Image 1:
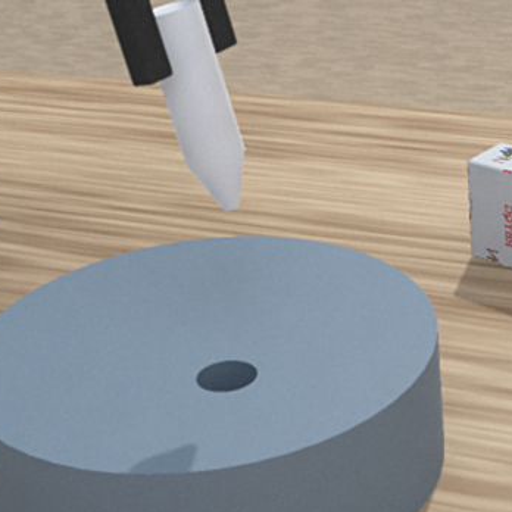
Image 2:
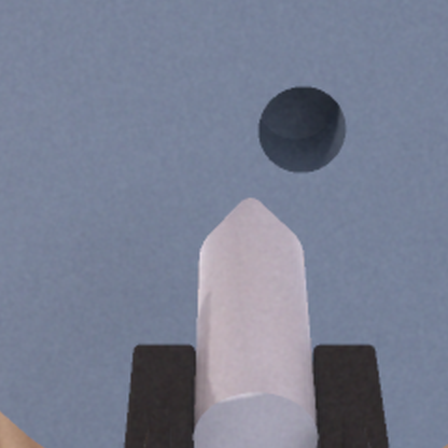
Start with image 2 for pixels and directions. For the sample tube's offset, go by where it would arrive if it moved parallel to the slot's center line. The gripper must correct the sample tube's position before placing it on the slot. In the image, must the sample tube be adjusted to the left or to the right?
To the right
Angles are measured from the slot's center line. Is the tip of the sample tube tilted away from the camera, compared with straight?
No
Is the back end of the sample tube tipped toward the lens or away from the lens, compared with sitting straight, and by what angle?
Away from the lens, 14°
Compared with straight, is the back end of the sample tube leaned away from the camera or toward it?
Away from the camera
